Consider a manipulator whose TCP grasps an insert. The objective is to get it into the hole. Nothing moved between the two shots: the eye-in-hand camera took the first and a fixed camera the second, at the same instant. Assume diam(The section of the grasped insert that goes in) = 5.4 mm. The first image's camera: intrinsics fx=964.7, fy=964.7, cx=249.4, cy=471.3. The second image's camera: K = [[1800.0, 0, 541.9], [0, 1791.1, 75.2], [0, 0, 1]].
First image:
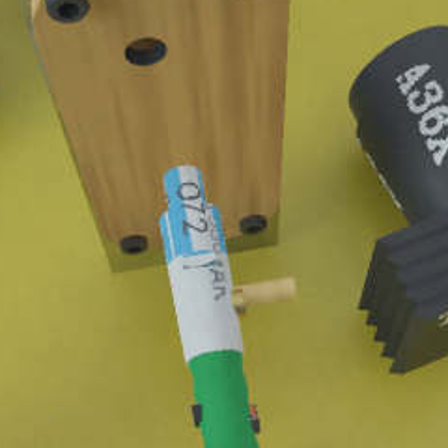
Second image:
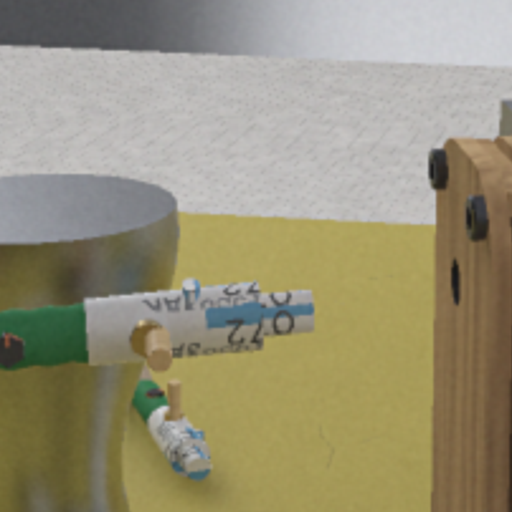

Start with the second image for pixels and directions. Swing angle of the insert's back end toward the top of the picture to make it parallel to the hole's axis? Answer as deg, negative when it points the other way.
2
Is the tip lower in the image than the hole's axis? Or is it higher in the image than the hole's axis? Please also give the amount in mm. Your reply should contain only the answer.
2.6 mm lower
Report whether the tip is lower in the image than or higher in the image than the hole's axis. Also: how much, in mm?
2.6 mm lower
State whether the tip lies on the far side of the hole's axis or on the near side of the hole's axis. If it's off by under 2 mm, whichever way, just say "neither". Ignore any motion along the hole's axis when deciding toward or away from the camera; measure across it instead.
neither
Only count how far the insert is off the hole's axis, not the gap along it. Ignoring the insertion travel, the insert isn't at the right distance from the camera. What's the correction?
Move it farther from the camera.
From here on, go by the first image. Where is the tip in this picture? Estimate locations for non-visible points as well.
[182, 174]
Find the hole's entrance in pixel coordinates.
[145, 52]
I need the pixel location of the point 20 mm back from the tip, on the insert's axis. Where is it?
[206, 308]
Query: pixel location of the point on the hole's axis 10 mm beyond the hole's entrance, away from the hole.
[156, 113]
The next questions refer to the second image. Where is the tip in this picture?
[312, 310]
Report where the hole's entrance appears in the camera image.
[455, 282]
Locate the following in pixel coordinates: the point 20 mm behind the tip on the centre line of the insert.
[149, 326]
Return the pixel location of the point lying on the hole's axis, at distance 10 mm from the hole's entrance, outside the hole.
[378, 286]
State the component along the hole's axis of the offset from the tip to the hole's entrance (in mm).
18.8
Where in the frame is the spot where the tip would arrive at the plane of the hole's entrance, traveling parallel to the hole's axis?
[458, 302]
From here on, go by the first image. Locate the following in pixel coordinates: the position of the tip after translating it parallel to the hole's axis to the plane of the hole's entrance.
[161, 59]
